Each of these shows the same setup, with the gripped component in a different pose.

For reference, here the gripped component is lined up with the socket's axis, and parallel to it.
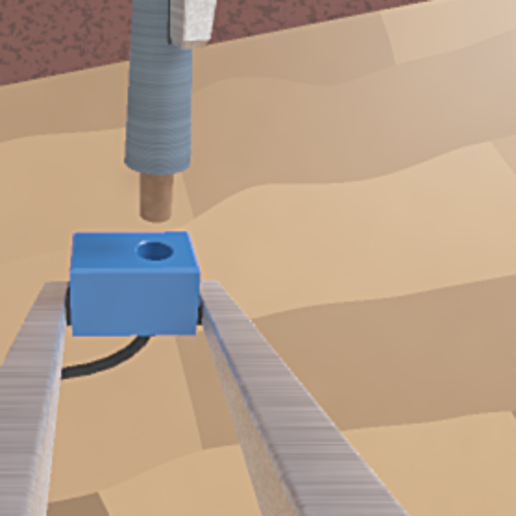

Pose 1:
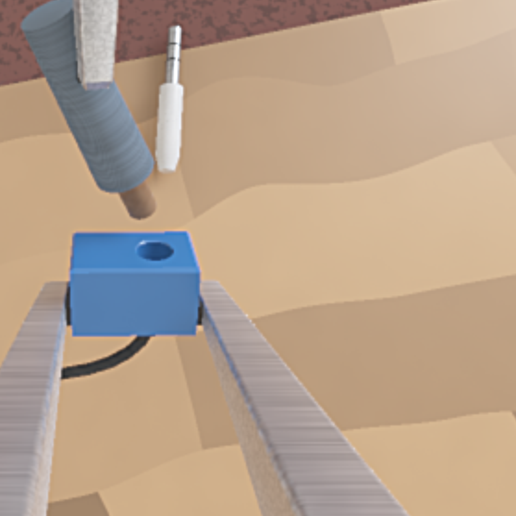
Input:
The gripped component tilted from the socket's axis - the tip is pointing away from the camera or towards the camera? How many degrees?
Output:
Away, 18°

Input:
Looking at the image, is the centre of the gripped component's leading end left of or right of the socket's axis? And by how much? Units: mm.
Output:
Left, 3.2 mm

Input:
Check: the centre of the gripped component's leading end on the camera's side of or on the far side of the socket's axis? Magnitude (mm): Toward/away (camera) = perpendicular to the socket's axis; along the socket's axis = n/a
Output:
Far side, 9.0 mm

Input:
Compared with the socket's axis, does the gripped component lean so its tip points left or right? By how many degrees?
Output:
Right, 20°
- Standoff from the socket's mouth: 7.0 mm

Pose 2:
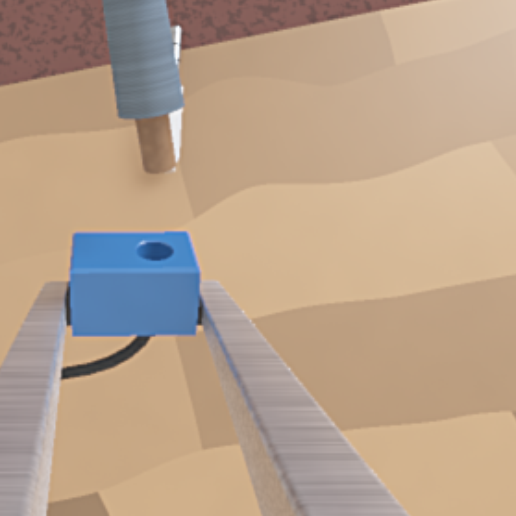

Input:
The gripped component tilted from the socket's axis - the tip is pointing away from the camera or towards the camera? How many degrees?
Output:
Towards, 5°

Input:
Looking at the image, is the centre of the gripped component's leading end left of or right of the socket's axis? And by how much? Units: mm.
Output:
Right, 0.8 mm

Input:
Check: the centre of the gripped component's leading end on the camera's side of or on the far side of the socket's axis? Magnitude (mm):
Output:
Far side, 1.7 mm

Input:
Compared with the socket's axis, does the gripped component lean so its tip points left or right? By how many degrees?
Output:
Right, 10°
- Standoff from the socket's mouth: 22.0 mm

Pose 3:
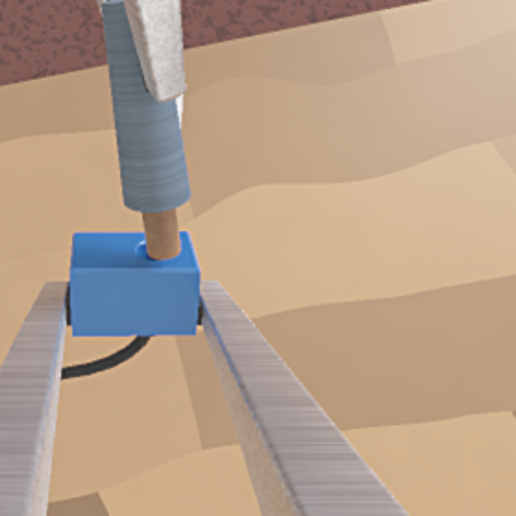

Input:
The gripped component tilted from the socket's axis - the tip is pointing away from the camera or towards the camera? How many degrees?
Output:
Towards, 2°

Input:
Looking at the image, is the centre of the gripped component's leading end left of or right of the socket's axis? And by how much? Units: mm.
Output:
Right, 2.5 mm

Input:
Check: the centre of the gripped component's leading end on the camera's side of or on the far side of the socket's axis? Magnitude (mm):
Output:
Camera's side, 6.7 mm

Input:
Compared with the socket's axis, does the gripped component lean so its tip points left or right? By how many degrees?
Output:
Right, 9°
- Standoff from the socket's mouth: 3.9 mm

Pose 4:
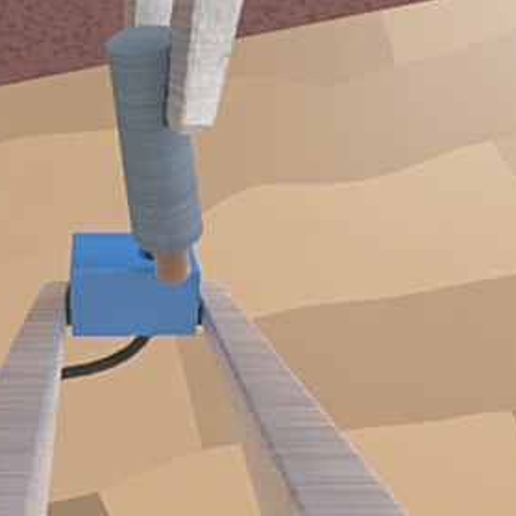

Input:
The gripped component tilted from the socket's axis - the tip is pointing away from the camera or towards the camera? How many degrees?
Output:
Away, 15°

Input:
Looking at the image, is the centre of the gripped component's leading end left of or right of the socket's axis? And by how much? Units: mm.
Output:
Right, 4.8 mm

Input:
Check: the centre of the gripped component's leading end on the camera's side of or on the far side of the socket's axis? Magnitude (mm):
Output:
Camera's side, 10.9 mm

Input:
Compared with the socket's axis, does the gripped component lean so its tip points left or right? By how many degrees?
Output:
Right, 7°
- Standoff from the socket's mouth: 1.2 mm

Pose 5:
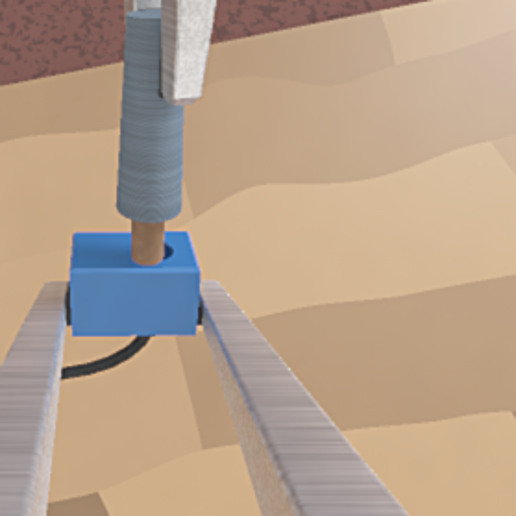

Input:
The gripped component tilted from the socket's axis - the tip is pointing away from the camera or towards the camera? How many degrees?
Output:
Away, 1°

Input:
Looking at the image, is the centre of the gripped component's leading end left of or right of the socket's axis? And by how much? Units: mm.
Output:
Left, 1.8 mm

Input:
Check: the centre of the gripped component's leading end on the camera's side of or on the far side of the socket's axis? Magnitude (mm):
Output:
Camera's side, 3.7 mm

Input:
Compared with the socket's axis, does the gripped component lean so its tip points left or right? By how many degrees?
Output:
0°
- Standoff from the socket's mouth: 0.2 mm

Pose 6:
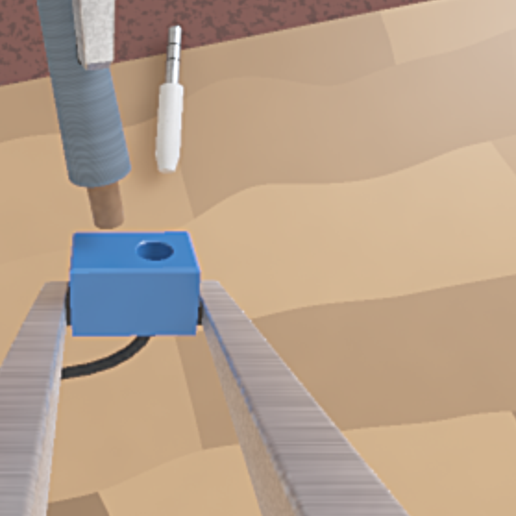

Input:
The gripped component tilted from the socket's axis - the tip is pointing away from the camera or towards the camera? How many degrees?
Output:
Away, 3°

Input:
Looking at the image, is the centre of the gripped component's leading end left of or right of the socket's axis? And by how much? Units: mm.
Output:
Left, 11.5 mm

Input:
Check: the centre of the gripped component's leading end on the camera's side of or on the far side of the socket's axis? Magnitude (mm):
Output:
Far side, 2.8 mm

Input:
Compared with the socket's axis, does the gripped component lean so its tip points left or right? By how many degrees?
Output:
Right, 9°
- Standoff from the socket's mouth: 6.5 mm

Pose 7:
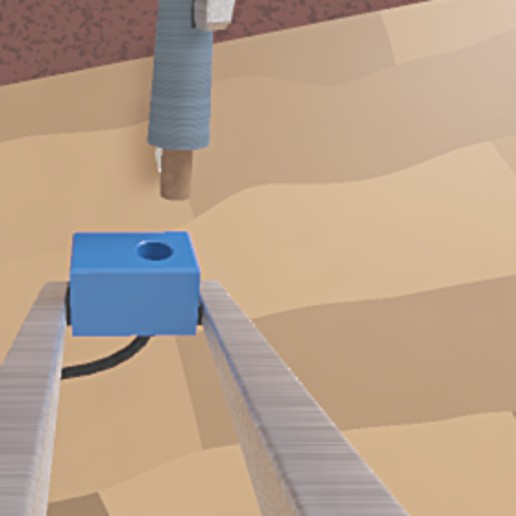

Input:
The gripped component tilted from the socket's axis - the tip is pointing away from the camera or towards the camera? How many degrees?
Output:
Towards, 7°

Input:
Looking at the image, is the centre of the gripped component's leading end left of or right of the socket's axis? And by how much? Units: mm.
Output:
Right, 4.7 mm

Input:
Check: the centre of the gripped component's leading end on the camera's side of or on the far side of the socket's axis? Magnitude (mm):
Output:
Far side, 9.1 mm

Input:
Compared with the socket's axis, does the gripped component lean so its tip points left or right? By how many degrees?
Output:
Left, 1°
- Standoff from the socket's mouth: 11.1 mm
